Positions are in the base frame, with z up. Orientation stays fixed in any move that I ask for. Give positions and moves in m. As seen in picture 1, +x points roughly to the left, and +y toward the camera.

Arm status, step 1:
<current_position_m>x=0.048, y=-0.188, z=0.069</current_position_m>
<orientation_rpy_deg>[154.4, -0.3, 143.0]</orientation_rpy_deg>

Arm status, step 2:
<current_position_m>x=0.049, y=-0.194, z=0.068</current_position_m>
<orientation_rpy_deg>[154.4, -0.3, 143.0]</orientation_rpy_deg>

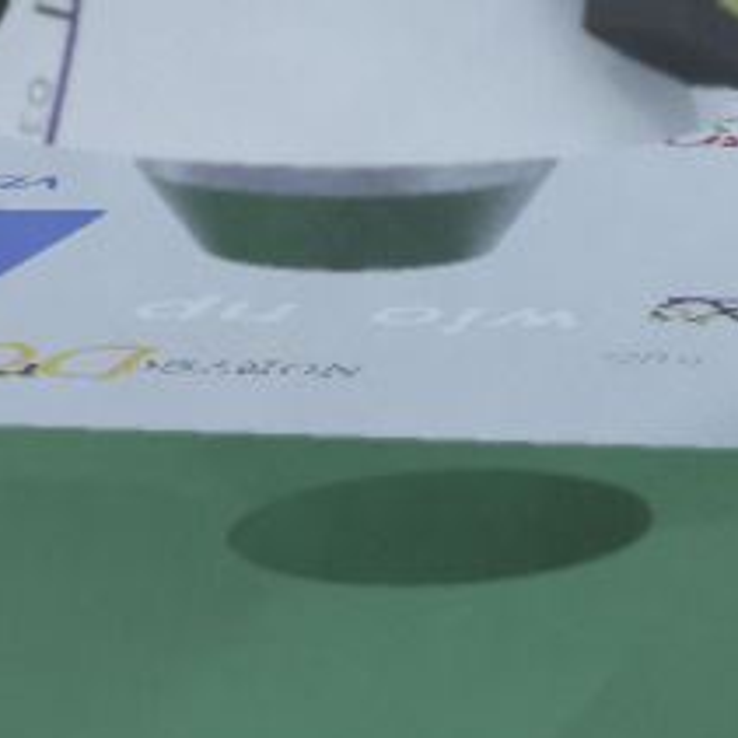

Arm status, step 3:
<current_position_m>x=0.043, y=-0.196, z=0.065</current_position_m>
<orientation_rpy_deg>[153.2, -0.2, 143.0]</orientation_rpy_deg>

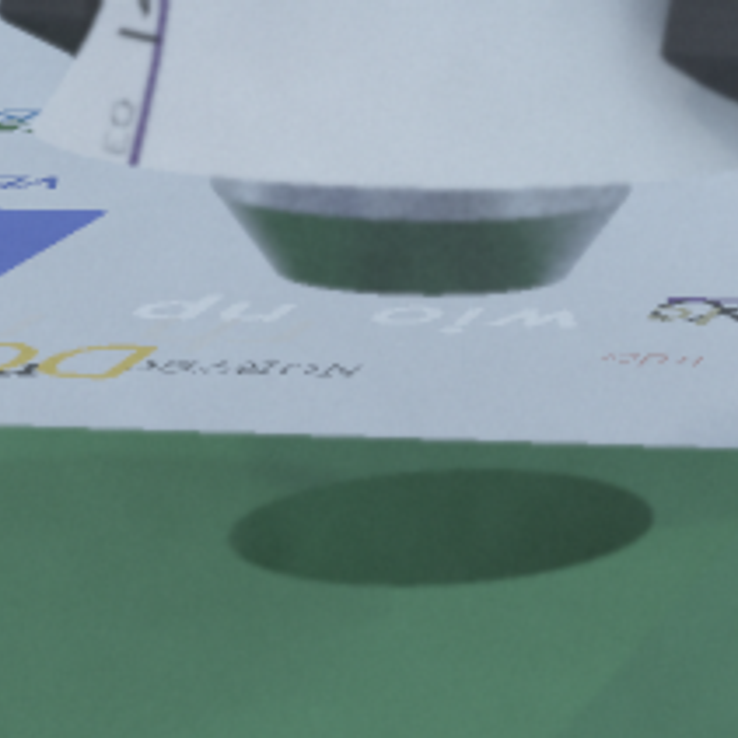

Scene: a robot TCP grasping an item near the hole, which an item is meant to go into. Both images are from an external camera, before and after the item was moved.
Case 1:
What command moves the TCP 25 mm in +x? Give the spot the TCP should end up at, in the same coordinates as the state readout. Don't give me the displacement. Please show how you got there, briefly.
Now at x=0.043, y=-0.196, z=0.065
Move by x=0.025, y=0.000, z=0.000
x: 0.043 + 0.025 = 0.068
y: -0.196 + 0.000 = -0.196
z: 0.065 + 0.000 = 0.065
=> x=0.068, y=-0.196, z=0.065

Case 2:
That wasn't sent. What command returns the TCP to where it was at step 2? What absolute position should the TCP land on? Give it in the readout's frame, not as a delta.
x=0.049, y=-0.194, z=0.068
